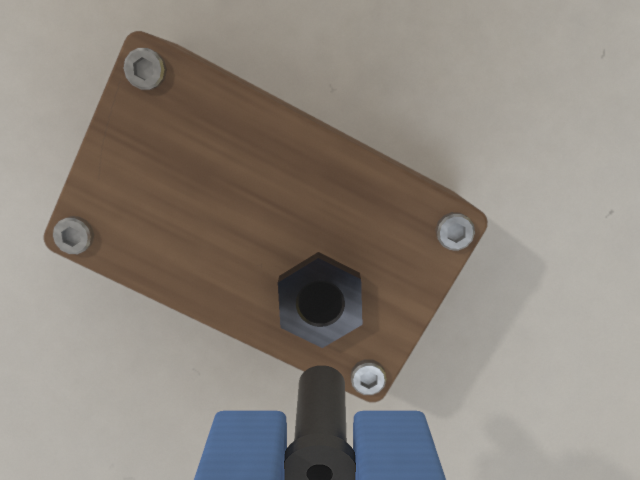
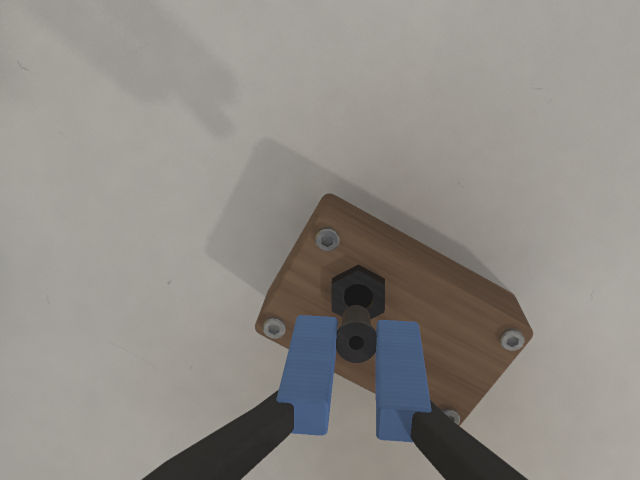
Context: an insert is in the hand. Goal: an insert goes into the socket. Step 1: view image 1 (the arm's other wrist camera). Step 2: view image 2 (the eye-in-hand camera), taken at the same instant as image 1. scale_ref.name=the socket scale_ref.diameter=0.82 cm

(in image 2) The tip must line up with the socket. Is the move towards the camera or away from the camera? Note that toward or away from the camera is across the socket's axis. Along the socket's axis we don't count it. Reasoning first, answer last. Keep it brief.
Image 2: tip at (356, 318), socket at (358, 298)
Image 1: tip at (321, 384), socket at (320, 303)
Let g be the gap along the axis, d the offset away from image 2's camera, and s the offset to the right in image 2
s ≈ -0.2 mm
In image 2 it looks 5.0 mm out along the axis: 0.45 g + 0.89 d = 5.0
In image 1 it looks 12.1 mm out along the axis: 0.35 g - 0.94 d = 12.1
Solving: g = 21.1 mm, d = -5.0 mm
Answer: Away
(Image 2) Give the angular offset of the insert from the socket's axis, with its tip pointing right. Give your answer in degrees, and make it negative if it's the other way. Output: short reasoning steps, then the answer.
Tip at (356, 318)
10 mm back along its center line: (356, 331)
If it were straight, that would be at (355, 339)
The difference has a component of 0.8 px right
At about 4.29 px/mm, that's 0.8 / 4.29 = 0.2 mm
Its rear end leans asin(0.2 / 10) = 1° that way, so its tip points left
Answer: -1
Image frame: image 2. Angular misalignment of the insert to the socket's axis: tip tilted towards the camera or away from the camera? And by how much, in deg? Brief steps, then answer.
Tip at (356, 318)
10 mm back along its center line: (356, 331)
If it were straight, that would be at (355, 339)
The difference has a component of 7.2 px towards the camera
At about 3.73 px/mm, that's 7.2 / 3.73 = 1.9 mm
Its rear end leans asin(1.9 / 10) = 11° that way, so its tip points away from the camera
Answer: Away, 11 deg
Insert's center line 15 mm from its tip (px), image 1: (319, 460)
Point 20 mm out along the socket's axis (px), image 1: (320, 349)
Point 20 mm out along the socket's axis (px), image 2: (356, 334)
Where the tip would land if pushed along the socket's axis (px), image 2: (358, 282)
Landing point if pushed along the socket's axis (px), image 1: (321, 329)
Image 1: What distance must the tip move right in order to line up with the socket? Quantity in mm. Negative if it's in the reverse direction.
-0.2
